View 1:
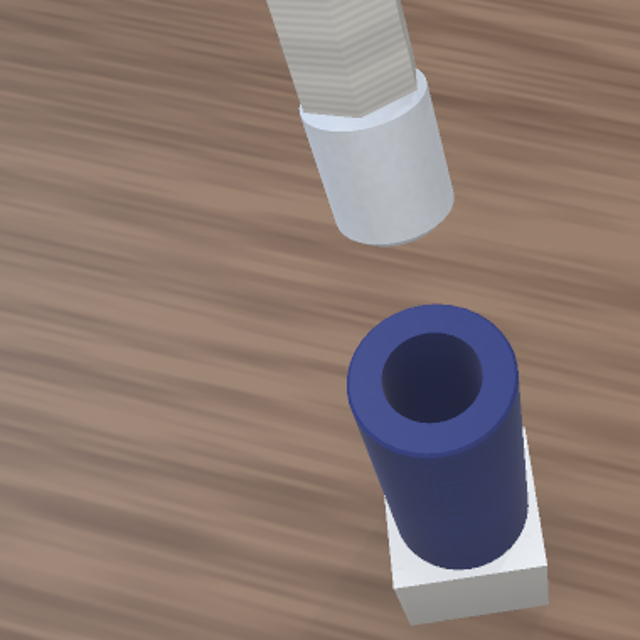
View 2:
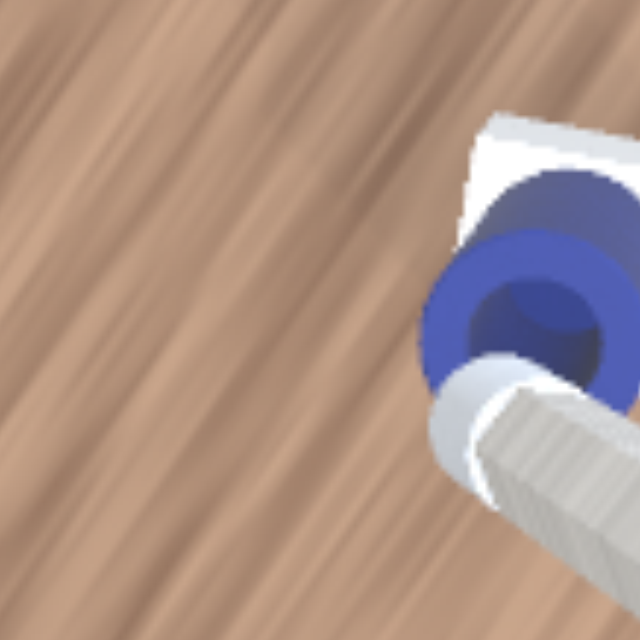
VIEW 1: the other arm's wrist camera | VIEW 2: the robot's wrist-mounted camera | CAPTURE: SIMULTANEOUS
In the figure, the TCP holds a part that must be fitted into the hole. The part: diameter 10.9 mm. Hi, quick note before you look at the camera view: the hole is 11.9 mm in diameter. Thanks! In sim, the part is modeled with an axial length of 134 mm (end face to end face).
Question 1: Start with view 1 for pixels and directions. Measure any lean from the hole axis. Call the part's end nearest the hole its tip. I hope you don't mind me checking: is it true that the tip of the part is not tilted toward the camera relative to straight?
No
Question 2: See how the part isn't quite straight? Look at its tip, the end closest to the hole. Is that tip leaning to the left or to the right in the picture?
Right
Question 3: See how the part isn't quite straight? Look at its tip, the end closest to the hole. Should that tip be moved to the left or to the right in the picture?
Left
